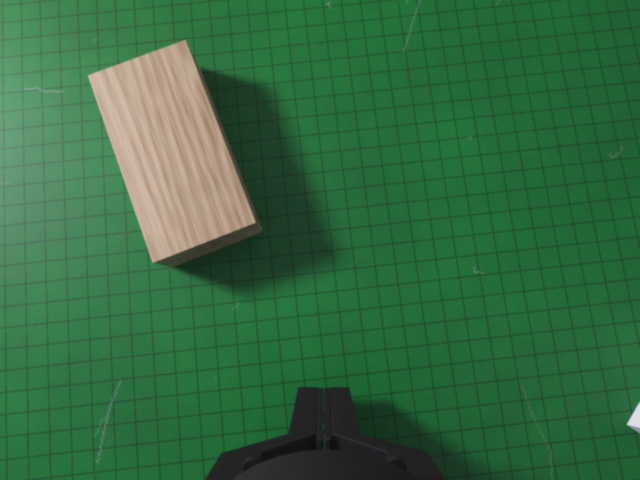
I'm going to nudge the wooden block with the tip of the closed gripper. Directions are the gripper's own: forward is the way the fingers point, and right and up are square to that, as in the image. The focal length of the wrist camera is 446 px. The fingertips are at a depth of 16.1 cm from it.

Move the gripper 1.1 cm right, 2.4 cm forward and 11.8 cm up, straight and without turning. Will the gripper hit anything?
No

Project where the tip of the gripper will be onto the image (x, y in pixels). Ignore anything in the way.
[356, 48]

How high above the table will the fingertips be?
4.0 cm

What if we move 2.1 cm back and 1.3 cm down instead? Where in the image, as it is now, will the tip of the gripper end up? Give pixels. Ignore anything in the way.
[324, 473]

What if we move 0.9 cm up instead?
[323, 377]
